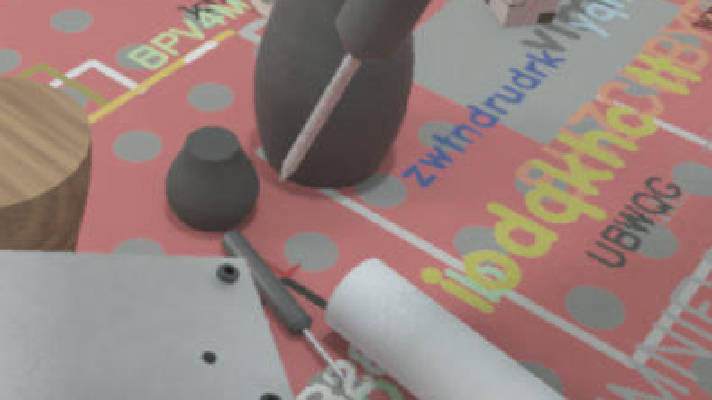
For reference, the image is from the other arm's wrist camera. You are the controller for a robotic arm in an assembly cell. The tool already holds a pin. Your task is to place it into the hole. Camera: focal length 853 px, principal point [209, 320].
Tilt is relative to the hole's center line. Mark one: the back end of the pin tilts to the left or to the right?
right
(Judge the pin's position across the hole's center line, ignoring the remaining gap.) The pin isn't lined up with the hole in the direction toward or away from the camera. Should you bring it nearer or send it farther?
Farther
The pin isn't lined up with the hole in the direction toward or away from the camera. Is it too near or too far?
Too near
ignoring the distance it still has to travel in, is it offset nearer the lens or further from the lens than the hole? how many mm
nearer the lens, 1.6 mm
